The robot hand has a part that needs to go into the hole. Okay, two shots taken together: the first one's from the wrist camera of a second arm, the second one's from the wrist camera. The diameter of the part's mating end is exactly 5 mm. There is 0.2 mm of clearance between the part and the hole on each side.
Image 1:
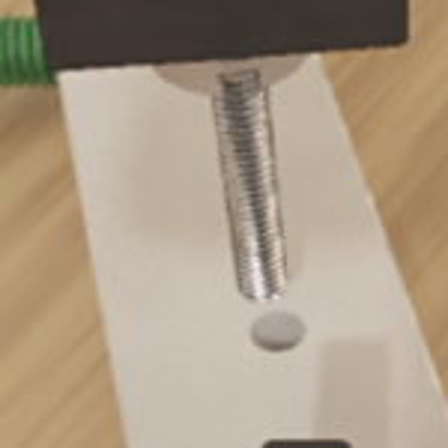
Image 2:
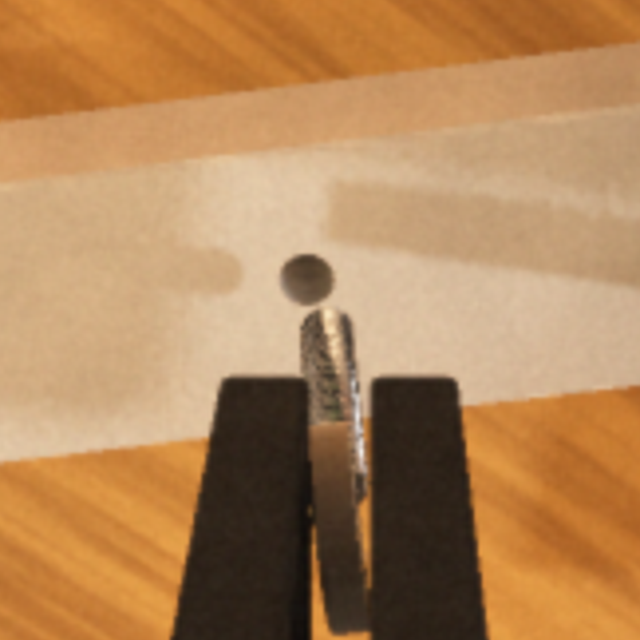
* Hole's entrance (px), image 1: [277, 331]
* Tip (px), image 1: [262, 284]
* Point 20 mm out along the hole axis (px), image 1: [264, 180]
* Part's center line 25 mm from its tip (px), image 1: [238, 79]
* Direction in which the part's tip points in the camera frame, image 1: [-0.01, 0.69, 0.72]
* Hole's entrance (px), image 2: [306, 280]
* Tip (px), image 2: [326, 329]
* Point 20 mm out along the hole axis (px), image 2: [304, 375]
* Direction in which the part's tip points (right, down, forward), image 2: [-0.05, -0.36, 0.93]
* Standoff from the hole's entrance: 8.7 mm
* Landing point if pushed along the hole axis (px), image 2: [326, 289]
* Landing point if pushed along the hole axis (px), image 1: [268, 347]
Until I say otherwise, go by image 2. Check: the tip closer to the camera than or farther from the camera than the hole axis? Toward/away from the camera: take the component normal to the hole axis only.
Farther
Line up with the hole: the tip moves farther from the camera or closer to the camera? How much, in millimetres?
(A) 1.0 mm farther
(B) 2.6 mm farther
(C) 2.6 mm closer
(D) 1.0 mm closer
D
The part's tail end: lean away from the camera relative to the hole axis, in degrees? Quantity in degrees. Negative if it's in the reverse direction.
1
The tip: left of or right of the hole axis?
Right
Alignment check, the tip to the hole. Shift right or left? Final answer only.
Left
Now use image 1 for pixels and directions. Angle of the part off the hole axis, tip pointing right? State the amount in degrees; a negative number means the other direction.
1
